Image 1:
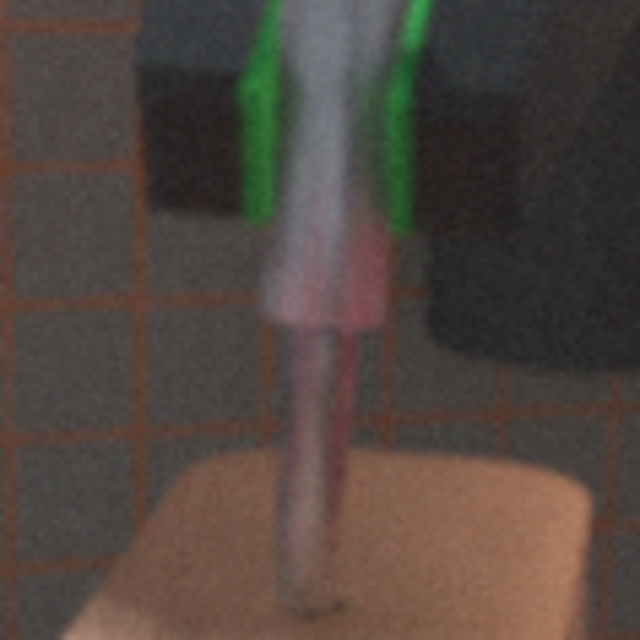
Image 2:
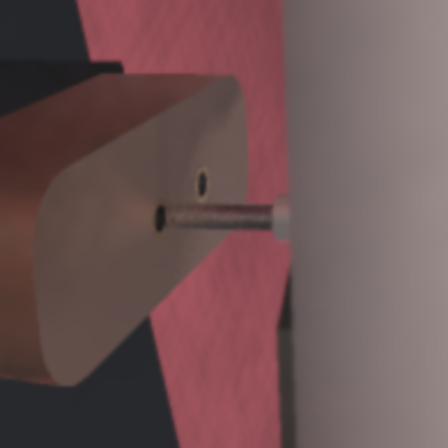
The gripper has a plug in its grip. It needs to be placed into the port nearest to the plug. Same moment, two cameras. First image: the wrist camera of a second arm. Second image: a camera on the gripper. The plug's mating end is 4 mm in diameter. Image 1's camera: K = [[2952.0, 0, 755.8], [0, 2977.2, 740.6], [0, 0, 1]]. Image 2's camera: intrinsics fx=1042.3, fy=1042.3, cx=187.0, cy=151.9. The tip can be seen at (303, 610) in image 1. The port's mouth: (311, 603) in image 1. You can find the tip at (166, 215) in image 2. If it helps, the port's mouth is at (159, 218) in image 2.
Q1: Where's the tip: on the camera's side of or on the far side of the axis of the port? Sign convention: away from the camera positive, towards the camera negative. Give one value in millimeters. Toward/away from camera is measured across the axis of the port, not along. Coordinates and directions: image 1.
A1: -2.0

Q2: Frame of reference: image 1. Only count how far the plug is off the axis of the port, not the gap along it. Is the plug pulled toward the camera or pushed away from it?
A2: pulled

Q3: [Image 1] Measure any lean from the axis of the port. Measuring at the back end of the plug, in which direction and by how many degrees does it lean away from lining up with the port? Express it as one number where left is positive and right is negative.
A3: -3°

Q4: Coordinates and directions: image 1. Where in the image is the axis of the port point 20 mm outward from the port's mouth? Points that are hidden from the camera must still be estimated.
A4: (318, 276)

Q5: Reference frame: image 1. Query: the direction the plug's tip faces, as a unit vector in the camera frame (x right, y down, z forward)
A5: [-0.12, 0.93, 0.34]

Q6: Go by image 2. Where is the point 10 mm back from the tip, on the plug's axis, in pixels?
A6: (227, 216)

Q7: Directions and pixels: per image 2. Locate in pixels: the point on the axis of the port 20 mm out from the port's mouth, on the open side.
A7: (287, 227)

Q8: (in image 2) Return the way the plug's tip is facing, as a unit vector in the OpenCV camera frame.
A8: [-0.93, 0.01, 0.37]

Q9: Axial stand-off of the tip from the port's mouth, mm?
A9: 0.2 mm

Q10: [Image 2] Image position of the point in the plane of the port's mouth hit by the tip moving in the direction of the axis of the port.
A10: (165, 215)

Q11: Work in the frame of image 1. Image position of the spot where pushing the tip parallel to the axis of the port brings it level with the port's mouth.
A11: (303, 613)

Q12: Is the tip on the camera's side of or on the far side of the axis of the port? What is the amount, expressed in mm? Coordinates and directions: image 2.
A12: 2.0 mm to the far side

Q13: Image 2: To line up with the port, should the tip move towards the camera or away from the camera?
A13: Towards
